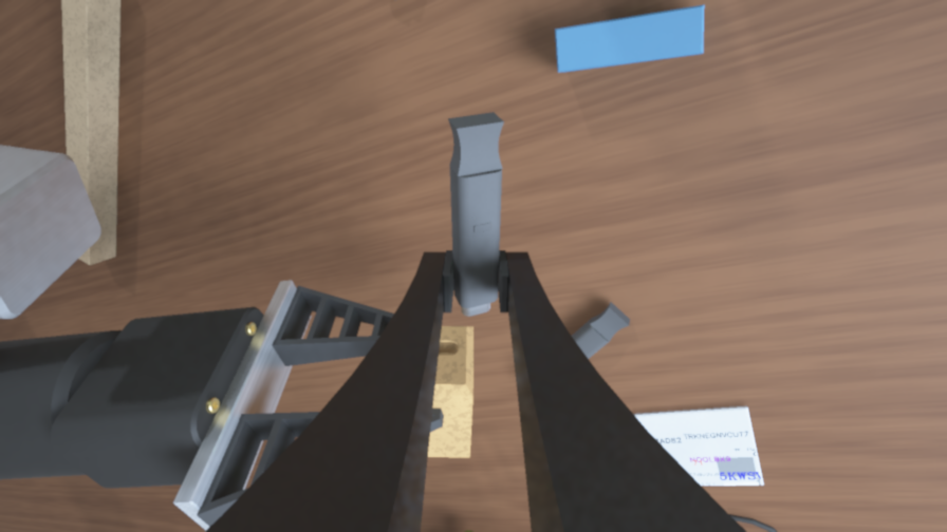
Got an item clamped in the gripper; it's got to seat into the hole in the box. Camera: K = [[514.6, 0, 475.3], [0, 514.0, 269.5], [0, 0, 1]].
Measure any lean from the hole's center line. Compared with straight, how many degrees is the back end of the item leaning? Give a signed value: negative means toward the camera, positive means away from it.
+3°
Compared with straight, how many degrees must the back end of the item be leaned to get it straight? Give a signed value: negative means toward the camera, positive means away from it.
-3°
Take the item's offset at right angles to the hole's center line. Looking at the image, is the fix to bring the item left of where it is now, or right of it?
The fix is to bring it left.
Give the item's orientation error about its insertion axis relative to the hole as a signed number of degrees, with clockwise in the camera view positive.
-21°
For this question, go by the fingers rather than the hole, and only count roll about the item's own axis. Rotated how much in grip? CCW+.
+21°
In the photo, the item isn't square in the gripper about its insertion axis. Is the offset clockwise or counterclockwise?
Counterclockwise
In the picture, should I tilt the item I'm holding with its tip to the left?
Yes
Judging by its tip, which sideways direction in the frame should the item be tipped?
Left
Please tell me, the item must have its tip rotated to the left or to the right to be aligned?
To the left.
